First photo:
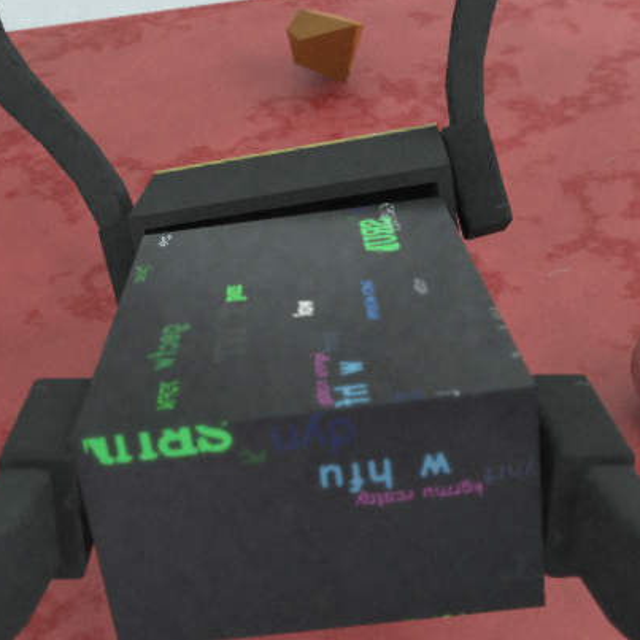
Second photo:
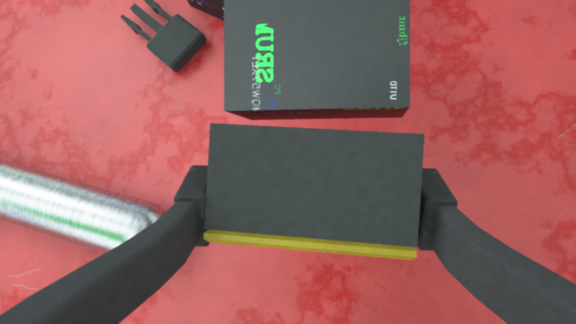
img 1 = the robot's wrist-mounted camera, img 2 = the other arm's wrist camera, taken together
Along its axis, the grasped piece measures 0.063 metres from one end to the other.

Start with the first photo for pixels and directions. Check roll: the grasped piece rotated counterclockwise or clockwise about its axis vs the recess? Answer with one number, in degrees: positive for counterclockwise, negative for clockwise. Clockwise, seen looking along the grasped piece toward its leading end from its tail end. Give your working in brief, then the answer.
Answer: Across its leading end, its midline runs from [158, 313] to [446, 276]
Matched to the recess, that would run from [159, 319] to [445, 270]
So it's rolled about 3° clockwise
So: -3

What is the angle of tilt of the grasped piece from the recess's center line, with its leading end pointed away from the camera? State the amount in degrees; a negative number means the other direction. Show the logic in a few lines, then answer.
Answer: If it were straight, the grasped piece would be seen about 21° from end-on
It's seen about 21° from end-on
Its tail end leans 21 - 21 = 0°
So: 0

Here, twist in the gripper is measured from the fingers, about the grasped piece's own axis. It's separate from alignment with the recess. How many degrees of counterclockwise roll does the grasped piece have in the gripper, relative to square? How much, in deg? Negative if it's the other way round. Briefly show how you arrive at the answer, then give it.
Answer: Across its leading end, its midline runs from [158, 313] to [446, 276]
Square in the fingers, that would run from [156, 296] to [446, 293]
So it's rolled about 7° counterclockwise
So: 7

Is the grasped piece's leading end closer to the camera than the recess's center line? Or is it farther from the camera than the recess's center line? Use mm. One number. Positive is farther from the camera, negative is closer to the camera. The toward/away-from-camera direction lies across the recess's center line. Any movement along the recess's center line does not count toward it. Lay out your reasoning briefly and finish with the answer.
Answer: The first photo: leading end at [301, 295], recess at [302, 285]
The second photo: leading end at [319, 114], recess at [318, 132]
Let g be the gap along the axis, d the offset away from the first photo's camera, and s the offset to the right in the first photo
s ≈ -0.1 mm
In the first photo it looks 1.4 mm out along the axis: 0.36 g + 0.93 d = 1.4
In the second photo it looks 4.6 mm out along the axis: 1.0 g - 0.05 d - 0.02 s = 4.6
Solving: g = 4.6 mm, d = -0.3 mm
So: -0.3
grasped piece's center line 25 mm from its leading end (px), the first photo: [305, 364]
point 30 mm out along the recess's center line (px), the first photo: [293, 368]
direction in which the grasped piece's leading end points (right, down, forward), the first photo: [0.01, -0.41, 0.91]
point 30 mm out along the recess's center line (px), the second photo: [325, 17]
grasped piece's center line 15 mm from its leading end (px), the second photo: [319, 56]
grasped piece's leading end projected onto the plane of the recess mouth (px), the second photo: [318, 132]
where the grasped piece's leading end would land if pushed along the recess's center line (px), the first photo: [302, 284]
